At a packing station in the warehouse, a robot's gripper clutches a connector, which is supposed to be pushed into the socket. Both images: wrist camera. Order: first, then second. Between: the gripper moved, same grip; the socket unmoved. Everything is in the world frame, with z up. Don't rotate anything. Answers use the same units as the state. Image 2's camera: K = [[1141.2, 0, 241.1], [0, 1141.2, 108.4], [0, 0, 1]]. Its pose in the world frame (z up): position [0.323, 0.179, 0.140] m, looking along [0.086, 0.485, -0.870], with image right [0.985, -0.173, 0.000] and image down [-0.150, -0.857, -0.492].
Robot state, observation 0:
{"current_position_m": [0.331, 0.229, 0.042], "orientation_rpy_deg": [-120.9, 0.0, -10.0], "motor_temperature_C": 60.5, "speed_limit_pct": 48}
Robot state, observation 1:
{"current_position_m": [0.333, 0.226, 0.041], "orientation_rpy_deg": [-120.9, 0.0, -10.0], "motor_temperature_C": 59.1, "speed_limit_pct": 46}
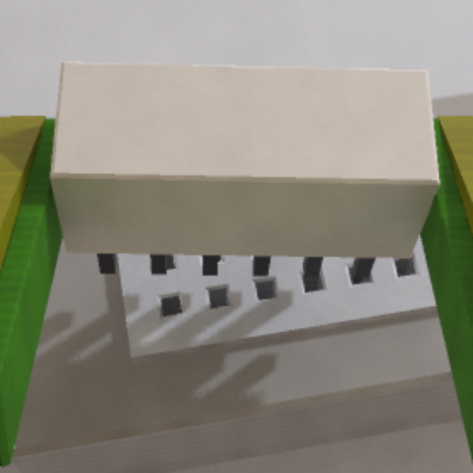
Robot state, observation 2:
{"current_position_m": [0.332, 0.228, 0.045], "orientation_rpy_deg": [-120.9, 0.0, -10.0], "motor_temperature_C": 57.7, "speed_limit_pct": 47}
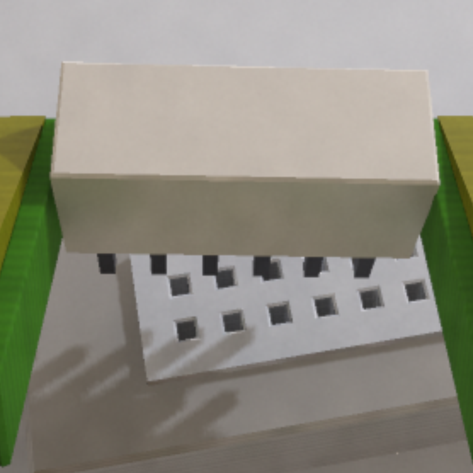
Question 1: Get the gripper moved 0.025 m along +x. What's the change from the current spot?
[0.025, 0.000, 0.000]
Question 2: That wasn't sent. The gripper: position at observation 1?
[0.333, 0.226, 0.041]
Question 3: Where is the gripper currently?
[0.332, 0.228, 0.045]
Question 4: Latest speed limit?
47%
